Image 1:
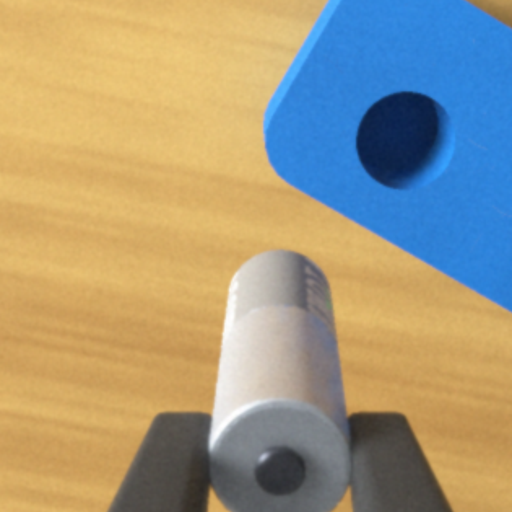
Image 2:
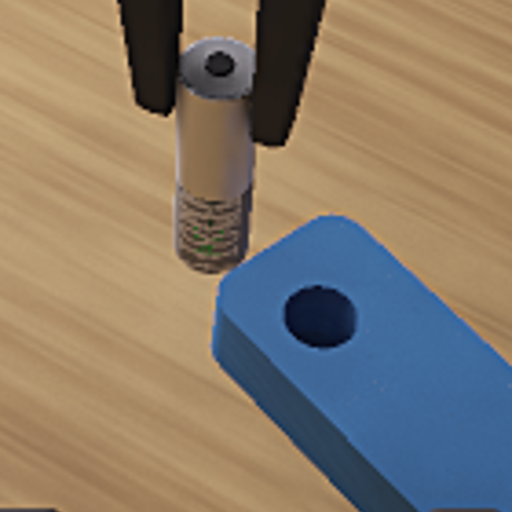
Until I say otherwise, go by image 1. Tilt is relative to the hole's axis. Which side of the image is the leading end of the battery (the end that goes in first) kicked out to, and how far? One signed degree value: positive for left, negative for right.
-2°
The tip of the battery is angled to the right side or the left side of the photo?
It is angled to the right side.
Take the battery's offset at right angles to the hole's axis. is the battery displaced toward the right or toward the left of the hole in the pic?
toward the left
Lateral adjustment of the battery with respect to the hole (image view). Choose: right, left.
Right
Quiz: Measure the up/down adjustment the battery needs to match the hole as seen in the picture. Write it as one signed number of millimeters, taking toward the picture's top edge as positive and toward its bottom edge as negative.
+16 mm
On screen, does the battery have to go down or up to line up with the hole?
Up
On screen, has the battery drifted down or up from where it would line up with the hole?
Down
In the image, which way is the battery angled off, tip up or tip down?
Tip up
